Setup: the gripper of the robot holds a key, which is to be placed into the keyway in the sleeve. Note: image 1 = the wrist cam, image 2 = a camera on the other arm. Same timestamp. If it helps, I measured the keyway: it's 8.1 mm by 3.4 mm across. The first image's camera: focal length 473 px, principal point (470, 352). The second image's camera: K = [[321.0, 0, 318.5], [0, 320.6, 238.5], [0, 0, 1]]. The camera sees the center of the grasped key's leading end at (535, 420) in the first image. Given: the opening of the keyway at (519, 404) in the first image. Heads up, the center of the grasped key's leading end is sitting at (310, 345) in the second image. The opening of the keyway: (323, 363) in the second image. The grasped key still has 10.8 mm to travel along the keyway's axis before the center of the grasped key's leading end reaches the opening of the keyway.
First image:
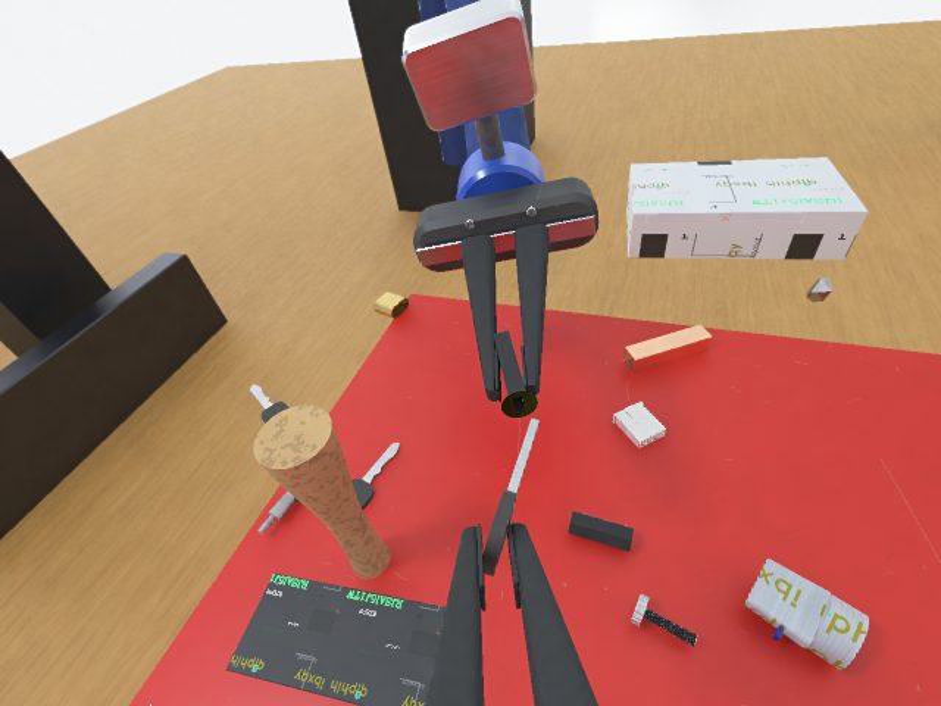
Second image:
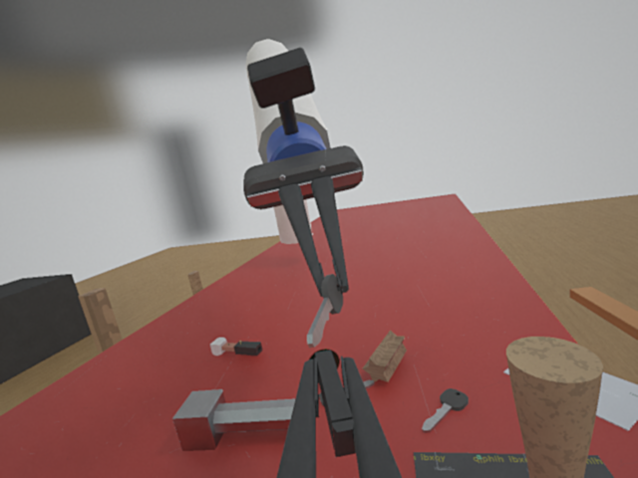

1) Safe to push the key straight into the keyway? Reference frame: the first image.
No. Tilt the key's rear end 24° right and 7° farther from the camera, pivoting on its leading end. Turn it 17° counterclockwise, as seen from its rear end. Shift the key 3.9 mm left and 1.8 mm farther from the camera. Then guide it straight in.
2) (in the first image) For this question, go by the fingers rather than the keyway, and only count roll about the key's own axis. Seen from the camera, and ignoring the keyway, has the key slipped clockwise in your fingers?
Yes
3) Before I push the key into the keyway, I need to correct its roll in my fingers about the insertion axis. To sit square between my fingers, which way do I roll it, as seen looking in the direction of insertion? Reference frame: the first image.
Counterclockwise
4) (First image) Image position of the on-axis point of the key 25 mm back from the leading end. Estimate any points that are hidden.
(516, 478)
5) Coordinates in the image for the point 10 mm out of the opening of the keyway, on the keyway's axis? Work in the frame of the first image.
(524, 425)
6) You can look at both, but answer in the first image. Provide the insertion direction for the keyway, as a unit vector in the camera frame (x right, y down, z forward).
[-0.10, -0.62, 0.78]
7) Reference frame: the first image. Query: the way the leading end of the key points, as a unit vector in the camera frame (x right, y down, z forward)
[0.33, -0.58, 0.74]
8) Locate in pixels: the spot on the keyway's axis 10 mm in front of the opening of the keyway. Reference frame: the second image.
(320, 349)
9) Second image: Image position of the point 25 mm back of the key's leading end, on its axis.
(324, 312)
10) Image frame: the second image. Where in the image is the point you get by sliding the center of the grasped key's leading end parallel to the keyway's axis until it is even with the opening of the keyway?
(314, 360)
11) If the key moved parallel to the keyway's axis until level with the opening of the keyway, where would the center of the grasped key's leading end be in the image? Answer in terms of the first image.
(529, 398)
